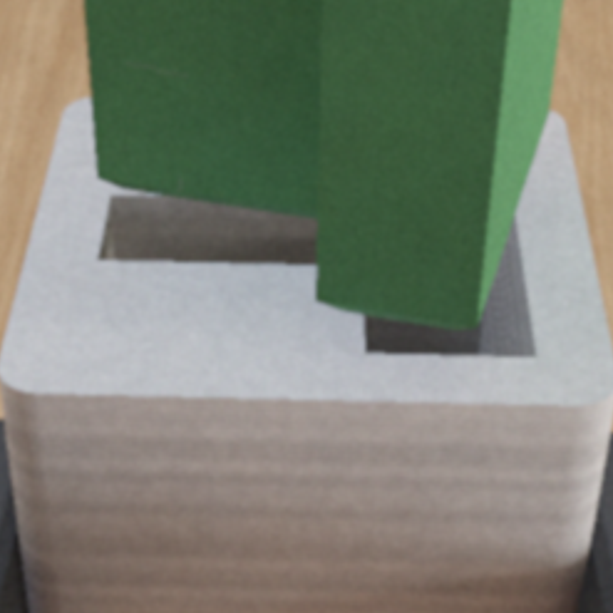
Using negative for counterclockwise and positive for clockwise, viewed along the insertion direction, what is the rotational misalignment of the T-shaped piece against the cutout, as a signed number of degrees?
+14°
